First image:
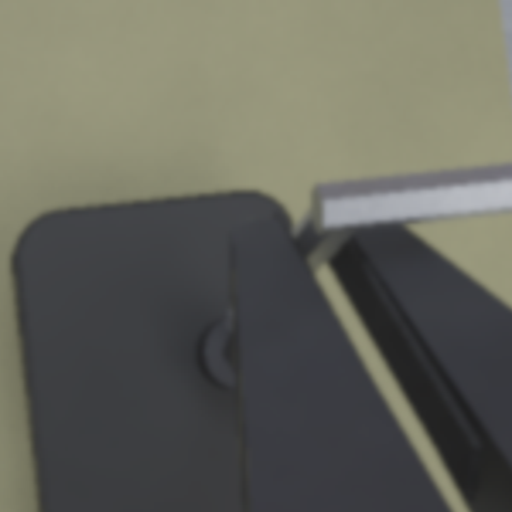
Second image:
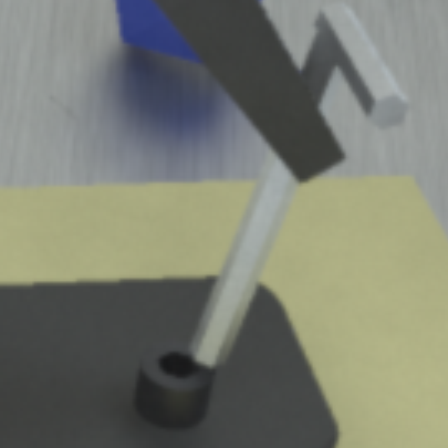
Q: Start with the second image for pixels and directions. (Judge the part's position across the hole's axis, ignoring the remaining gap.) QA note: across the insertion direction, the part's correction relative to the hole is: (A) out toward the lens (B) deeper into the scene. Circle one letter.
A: A
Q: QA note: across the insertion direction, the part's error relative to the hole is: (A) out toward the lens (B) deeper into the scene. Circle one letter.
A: B
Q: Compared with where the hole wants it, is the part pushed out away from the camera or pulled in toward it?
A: Pushed out
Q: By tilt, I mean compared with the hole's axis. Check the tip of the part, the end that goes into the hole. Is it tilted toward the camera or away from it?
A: Toward the camera
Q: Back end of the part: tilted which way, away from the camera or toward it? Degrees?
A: Away from the camera, 4°
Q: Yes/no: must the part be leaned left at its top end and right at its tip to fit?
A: yes
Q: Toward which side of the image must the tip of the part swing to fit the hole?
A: Right
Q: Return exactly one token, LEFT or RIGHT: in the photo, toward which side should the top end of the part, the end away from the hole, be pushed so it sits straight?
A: LEFT
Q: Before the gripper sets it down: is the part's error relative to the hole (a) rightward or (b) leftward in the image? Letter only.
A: a
